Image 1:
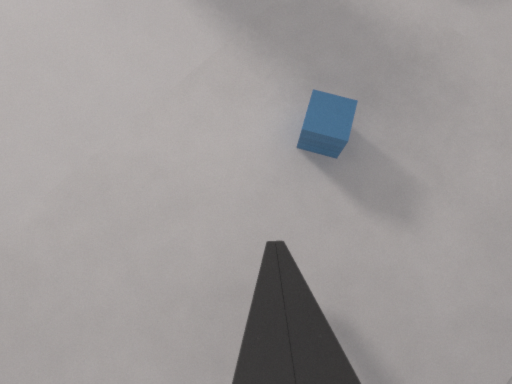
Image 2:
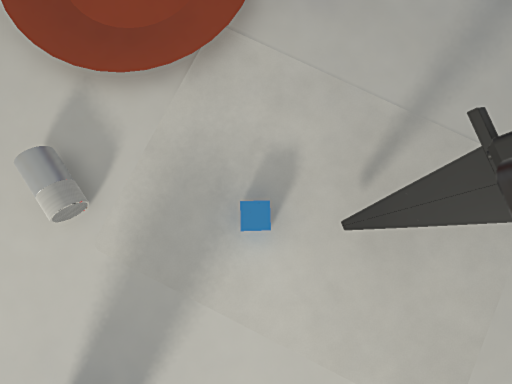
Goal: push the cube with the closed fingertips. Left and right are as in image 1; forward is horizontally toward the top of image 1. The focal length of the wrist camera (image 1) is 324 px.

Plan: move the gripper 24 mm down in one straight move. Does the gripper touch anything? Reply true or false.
true

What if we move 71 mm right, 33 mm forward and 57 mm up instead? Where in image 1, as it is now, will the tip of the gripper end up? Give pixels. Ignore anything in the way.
(478, 137)

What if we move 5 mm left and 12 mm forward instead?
(264, 223)

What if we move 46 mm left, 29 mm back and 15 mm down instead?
(186, 305)
